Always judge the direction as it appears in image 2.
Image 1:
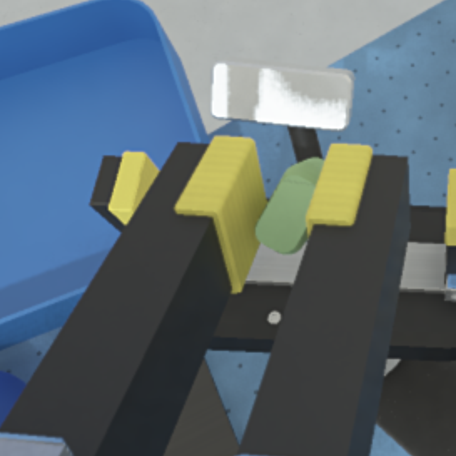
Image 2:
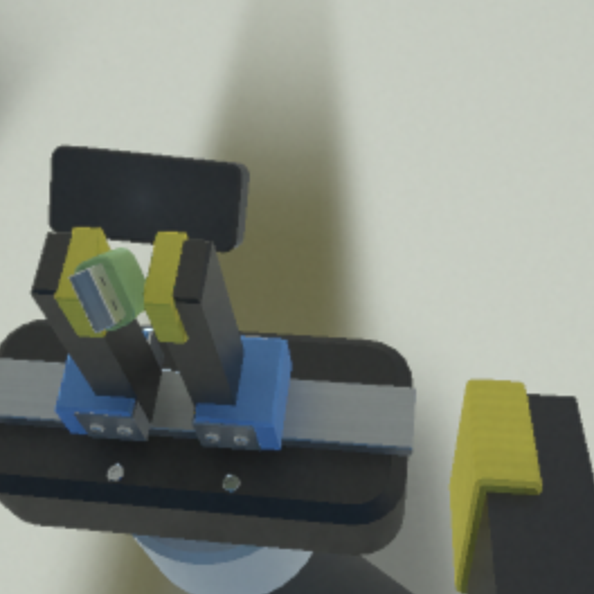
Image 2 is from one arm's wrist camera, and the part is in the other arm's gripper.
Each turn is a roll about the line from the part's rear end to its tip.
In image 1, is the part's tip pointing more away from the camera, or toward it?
away
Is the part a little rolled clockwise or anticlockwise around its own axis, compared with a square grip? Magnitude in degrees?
anticlockwise, 26 deg
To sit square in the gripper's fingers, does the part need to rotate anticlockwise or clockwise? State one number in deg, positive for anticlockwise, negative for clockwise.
-26
